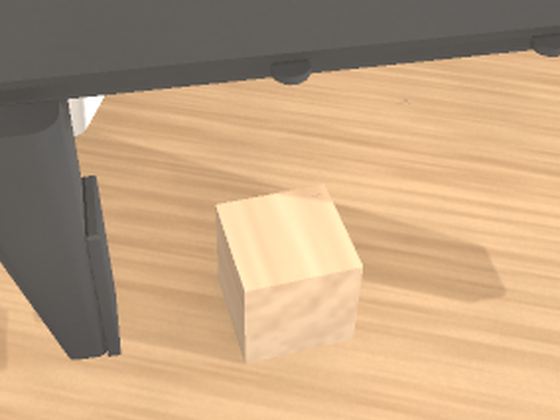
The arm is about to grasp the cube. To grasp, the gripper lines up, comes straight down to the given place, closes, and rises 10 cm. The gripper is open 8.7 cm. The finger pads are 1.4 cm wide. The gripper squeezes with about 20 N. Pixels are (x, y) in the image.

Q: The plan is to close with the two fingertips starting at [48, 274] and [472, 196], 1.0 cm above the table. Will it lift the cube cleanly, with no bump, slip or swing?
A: Yes
